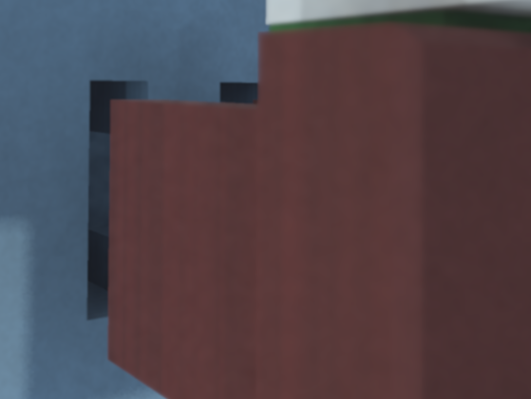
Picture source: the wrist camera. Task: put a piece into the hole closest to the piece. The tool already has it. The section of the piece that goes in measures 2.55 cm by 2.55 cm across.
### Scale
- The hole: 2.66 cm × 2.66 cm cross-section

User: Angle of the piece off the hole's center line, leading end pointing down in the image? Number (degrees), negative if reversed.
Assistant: 0
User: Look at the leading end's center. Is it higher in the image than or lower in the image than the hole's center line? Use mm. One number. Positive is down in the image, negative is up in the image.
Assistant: 2.1
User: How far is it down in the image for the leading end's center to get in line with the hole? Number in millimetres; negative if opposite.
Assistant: -2.1
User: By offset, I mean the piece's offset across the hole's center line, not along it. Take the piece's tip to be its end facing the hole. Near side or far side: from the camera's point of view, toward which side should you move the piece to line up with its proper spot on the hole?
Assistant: Far side
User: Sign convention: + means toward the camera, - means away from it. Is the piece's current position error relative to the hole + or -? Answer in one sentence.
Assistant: The error is +.
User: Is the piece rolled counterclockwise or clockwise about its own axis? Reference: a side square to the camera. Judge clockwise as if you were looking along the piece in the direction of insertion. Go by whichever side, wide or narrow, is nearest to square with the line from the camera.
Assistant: Counterclockwise
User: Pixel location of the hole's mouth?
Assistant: (184, 192)
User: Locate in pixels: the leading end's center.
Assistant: (210, 218)
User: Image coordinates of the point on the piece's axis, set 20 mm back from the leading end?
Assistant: (366, 260)
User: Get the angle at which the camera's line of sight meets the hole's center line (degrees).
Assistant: 38
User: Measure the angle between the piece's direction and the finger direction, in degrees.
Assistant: 0
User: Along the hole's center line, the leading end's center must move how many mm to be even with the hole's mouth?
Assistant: 8.7 mm
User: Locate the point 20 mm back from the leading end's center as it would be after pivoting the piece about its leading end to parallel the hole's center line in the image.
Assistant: (366, 260)
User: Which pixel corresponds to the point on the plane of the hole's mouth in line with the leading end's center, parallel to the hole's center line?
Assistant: (163, 205)
